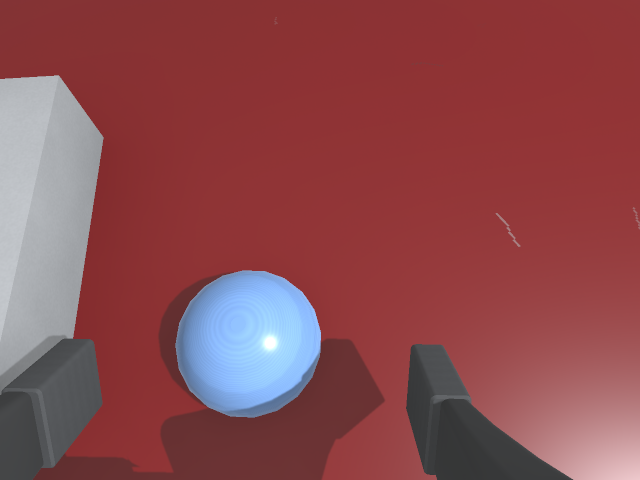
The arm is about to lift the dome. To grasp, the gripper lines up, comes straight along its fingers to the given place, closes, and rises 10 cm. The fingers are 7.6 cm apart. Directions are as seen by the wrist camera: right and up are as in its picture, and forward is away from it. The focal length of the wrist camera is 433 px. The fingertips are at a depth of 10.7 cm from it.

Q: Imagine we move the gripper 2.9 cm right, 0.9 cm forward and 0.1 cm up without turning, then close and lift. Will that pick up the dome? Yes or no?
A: No
